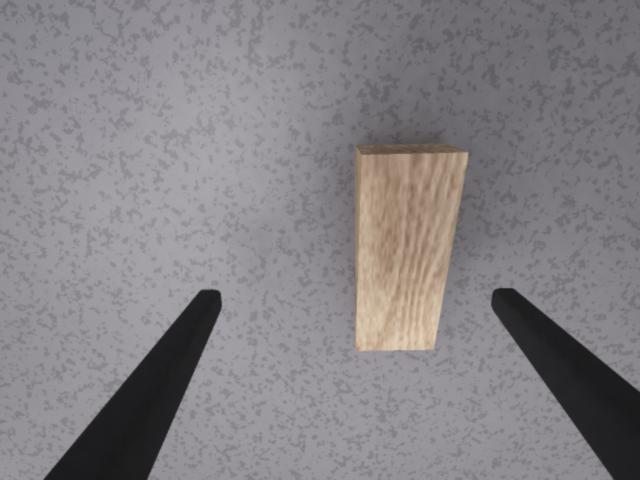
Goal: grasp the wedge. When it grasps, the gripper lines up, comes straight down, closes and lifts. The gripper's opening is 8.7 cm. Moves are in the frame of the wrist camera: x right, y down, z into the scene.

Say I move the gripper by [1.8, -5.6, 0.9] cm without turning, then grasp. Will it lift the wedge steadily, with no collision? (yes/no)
no

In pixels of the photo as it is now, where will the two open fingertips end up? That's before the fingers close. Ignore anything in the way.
[279, 133] and [533, 130]

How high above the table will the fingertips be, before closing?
0.6 cm

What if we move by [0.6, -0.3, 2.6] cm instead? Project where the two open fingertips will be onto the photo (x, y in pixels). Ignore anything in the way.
[253, 282] and [480, 281]

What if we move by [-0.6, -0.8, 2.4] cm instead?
[220, 269] and [450, 267]
